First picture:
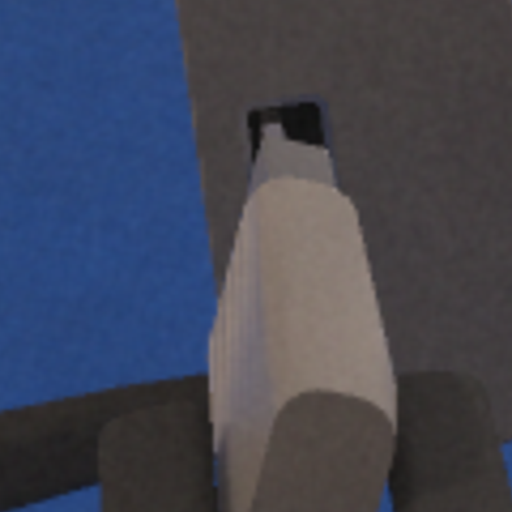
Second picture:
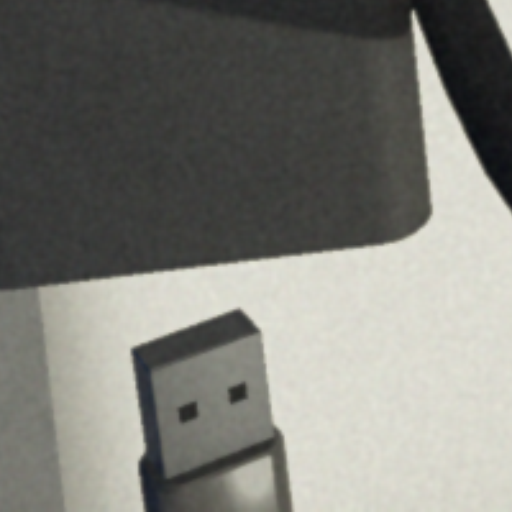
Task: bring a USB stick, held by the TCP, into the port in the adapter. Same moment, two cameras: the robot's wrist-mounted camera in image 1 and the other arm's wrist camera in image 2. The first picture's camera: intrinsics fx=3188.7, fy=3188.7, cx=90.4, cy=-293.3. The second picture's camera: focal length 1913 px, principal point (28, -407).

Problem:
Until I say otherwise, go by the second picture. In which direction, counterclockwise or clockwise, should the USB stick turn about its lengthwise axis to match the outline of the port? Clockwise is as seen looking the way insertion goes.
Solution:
Counterclockwise
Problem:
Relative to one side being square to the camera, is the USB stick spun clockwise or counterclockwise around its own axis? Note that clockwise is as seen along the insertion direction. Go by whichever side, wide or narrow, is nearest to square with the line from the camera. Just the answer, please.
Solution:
Clockwise
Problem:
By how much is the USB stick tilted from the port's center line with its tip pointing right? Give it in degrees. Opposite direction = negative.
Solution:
0
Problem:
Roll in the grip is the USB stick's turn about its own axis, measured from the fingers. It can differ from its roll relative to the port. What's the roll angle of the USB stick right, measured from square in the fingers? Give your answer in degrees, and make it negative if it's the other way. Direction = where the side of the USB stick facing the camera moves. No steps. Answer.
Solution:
22
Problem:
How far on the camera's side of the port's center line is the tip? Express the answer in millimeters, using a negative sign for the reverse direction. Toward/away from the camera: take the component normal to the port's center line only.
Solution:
1.8
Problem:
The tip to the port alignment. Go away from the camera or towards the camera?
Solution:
Away
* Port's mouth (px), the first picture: (294, 192)
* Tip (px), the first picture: (273, 225)
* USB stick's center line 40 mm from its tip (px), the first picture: (308, 464)
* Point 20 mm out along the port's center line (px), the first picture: (311, 290)
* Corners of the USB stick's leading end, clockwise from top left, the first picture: (262, 132), (329, 148), (284, 318), (218, 302)
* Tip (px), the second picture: (195, 337)
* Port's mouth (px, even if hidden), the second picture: (168, 234)
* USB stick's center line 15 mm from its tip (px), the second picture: (214, 473)
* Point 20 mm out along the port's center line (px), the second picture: (194, 417)
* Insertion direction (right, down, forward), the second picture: [-0.14, -0.97, -0.22]
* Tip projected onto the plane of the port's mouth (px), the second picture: (182, 243)
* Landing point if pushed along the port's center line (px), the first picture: (266, 179)
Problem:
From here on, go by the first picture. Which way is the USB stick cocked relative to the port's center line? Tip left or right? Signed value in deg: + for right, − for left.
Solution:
0
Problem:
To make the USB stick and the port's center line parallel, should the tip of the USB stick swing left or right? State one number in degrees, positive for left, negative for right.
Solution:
0
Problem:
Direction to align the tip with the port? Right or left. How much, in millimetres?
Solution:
Right, 1.7 mm
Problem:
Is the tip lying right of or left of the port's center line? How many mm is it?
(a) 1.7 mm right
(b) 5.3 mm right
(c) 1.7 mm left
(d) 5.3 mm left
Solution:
c
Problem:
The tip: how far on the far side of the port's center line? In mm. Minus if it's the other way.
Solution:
-1.2
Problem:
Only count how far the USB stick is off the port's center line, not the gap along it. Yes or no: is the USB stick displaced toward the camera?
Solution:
Yes
